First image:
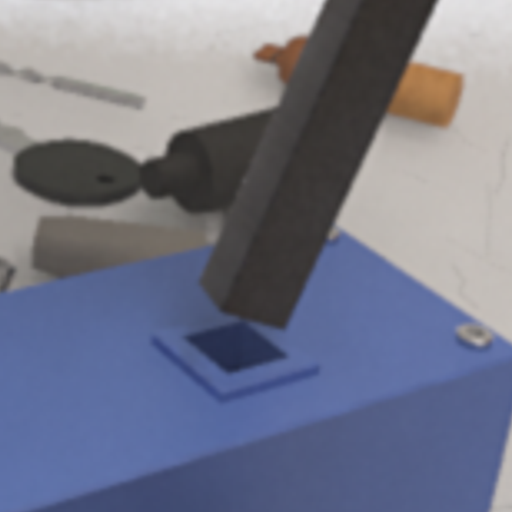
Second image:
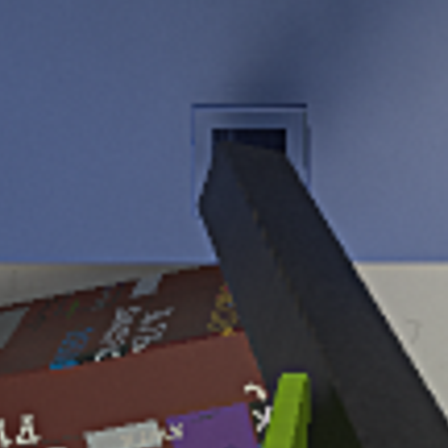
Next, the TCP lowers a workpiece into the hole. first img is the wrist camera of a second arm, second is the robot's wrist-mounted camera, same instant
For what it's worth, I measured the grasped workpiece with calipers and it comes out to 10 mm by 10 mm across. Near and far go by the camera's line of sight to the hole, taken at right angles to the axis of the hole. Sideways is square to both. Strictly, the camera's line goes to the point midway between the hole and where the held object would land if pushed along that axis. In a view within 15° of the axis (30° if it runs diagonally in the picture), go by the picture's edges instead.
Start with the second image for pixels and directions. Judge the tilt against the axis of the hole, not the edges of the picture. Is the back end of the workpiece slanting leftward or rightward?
It slants rightward.
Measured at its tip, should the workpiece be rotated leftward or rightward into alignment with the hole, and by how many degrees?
Rightward, 19°
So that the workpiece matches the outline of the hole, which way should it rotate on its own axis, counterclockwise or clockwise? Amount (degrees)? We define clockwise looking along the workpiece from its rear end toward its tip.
19 degrees counterclockwise
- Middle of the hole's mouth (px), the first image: (235, 346)
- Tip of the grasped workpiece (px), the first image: (241, 305)
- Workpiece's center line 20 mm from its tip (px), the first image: (303, 168)
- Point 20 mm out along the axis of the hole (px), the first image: (255, 211)
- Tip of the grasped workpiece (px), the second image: (242, 181)
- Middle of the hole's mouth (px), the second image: (249, 164)
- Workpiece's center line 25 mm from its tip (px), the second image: (284, 266)
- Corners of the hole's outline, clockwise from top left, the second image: (211, 128), (285, 129), (286, 199), (213, 199)
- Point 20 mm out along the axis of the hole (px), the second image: (225, 226)
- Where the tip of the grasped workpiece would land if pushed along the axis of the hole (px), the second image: (249, 163)
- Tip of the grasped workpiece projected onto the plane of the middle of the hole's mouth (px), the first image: (235, 346)
